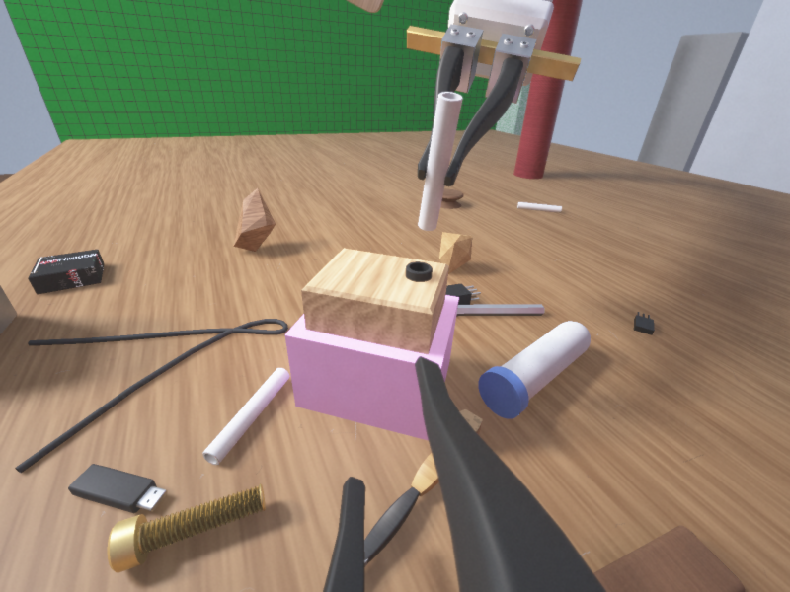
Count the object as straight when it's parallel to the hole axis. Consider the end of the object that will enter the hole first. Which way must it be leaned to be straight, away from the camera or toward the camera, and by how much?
Toward the camera, 15.0°

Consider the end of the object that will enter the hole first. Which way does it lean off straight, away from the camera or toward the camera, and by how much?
Away from the camera, 15.0°

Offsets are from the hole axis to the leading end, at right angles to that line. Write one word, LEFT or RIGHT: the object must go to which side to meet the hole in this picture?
LEFT

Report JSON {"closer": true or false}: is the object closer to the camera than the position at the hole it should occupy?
{"closer": false}

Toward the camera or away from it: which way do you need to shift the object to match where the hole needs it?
Toward

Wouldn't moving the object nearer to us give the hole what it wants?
Yes

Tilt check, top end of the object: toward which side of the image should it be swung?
Left
